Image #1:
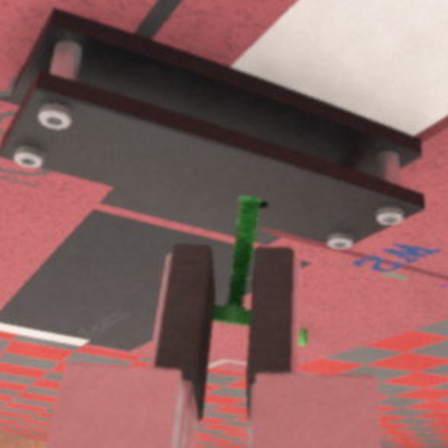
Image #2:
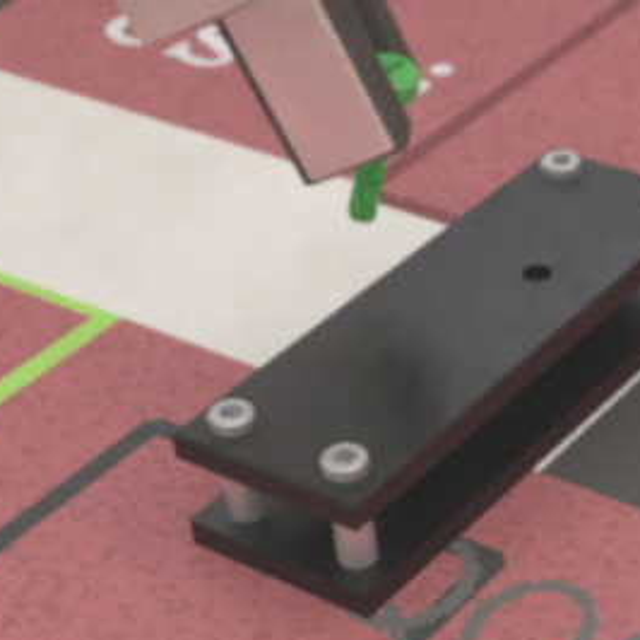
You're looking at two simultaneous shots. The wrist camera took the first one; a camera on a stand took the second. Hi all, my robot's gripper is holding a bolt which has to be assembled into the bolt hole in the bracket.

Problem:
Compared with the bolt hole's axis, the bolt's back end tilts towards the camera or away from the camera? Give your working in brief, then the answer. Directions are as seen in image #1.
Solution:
If it were straight, the bolt would be seen about 65° from end-on
It's seen about 82° from end-on
Its back end leans 82 - 65 = 17° away from the camera, so its tip points towards the camera
=> Away
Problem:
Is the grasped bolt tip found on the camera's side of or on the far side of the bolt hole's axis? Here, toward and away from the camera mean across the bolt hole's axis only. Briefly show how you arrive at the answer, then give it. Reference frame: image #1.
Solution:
Image #1: tip at (250, 198), bolt hole at (258, 204)
Image #2: tip at (361, 215), bolt hole at (537, 272)
Let g be the gap along the axis, d the offset away from image #1's camera, and s the offset to the right in image #1
s ≈ -1.6 mm
In image #1 it looks -0.9 mm out along the axis: 0.91 g + 0.41 d = -0.9
In image #2 it looks -23.2 mm across the axis (right is positive): 0.99 d + 0.12 s = -23.2
Solving: g = 9.5 mm, d = -23.2 mm
=> Camera's side
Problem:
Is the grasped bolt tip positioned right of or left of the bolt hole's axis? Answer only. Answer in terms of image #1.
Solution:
Left
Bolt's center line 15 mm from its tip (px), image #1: (238, 281)
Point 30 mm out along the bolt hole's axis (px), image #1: (252, 340)
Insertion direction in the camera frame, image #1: [0.04, -0.93, 0.37]
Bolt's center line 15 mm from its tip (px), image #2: (380, 120)
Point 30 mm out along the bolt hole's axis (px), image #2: (527, 65)
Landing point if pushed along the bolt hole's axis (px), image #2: (368, 277)
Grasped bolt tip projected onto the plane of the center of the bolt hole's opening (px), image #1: (253, 152)
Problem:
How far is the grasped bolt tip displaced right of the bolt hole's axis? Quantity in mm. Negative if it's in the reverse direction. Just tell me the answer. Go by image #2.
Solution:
-23.2
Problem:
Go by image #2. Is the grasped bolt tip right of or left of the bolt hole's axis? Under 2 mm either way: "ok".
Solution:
Left
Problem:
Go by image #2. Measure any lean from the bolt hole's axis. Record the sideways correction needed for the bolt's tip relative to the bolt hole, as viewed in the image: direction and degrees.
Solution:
Right, 15°
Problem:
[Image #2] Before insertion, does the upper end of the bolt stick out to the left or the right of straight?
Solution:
right
